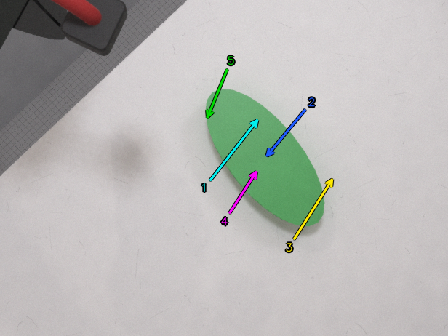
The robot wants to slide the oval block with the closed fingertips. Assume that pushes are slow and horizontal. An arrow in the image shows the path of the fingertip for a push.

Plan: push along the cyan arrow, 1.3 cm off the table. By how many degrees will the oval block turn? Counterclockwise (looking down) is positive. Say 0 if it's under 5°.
-41
